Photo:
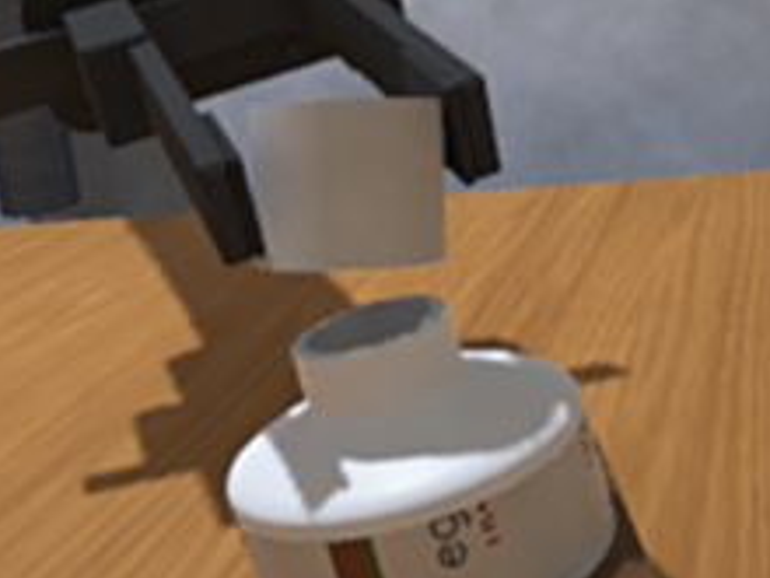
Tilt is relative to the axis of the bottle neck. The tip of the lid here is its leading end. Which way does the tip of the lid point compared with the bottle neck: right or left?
Left
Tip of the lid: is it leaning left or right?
Left.
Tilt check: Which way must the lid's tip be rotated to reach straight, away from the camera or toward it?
The tip must be rotated 9° away from the camera.
